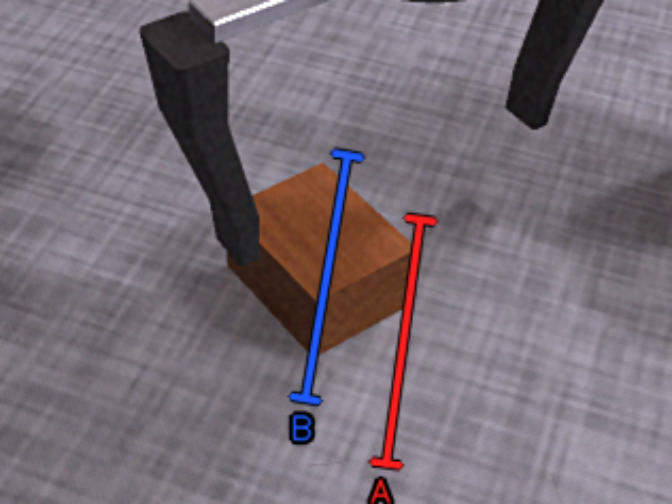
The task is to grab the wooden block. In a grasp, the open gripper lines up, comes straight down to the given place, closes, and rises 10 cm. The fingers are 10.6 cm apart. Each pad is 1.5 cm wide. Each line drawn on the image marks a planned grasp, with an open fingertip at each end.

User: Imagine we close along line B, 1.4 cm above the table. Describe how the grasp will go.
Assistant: It's held firmly, and lifts cleanly.
